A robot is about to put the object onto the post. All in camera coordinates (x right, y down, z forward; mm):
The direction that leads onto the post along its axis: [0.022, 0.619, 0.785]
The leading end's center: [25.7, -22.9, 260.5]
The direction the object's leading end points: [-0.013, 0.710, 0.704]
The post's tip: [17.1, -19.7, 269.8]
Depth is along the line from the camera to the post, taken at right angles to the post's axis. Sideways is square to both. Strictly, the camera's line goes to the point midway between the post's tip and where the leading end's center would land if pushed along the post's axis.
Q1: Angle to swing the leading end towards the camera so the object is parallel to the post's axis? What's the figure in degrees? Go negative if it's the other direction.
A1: -7
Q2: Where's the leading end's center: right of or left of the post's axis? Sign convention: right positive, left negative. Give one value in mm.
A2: +9
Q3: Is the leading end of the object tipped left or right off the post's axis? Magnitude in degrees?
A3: 1° left
